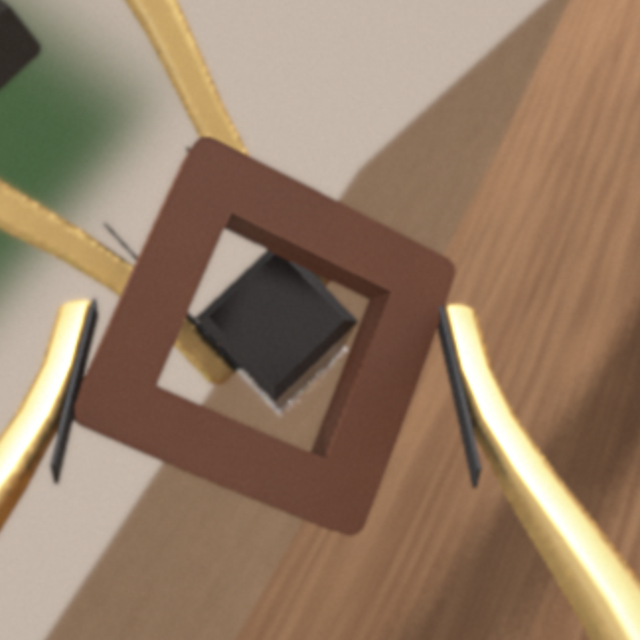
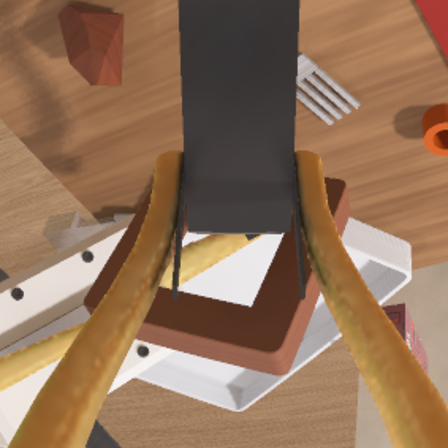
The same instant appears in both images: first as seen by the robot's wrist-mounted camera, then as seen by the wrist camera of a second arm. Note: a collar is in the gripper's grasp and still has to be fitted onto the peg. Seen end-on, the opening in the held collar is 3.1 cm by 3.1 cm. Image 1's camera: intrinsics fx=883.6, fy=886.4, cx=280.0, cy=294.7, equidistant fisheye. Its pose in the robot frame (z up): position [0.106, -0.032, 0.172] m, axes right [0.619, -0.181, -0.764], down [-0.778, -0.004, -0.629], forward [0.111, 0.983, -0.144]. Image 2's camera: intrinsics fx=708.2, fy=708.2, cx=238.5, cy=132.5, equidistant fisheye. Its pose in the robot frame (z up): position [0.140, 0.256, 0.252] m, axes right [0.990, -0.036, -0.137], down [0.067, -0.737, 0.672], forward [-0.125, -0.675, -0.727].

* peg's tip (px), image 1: (276, 318)
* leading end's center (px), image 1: (262, 342)
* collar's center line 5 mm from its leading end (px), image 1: (270, 339)
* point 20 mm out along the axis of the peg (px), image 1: (274, 302)
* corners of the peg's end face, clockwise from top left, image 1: (208, 316), (278, 250), (345, 319), (274, 386)
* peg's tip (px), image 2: (239, 210)
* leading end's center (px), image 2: (216, 242)
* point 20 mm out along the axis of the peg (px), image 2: (239, 277)
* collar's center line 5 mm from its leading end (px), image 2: (221, 255)
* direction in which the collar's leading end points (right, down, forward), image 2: [-0.22, -0.74, -0.64]
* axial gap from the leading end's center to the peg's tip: 11.2 mm
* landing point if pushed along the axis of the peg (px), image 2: (215, 204)
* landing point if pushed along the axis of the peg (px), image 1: (264, 348)

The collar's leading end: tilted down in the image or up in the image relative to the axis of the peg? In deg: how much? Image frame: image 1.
0°

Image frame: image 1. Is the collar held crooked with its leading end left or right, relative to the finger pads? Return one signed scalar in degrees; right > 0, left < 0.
-16

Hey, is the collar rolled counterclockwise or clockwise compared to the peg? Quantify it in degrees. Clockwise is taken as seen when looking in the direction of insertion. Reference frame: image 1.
counterclockwise, 24°

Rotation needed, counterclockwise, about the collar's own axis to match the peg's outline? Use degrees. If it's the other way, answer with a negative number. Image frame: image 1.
-24

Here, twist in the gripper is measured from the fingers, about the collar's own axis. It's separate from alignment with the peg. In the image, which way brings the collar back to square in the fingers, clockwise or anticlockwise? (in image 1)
anticlockwise

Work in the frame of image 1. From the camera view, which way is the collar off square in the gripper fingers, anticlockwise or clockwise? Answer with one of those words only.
clockwise

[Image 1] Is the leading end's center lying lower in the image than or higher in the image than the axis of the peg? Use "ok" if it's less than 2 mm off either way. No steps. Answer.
lower

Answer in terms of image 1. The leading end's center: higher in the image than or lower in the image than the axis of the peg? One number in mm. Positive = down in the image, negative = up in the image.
5.7

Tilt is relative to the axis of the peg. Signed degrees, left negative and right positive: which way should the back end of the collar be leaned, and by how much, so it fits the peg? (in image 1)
-18°

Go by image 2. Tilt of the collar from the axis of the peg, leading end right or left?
left

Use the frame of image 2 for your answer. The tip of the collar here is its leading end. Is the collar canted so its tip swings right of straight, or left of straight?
Left

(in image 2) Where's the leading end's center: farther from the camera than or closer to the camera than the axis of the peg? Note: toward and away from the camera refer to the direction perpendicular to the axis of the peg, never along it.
farther

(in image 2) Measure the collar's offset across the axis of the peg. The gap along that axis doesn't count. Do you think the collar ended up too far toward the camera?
No
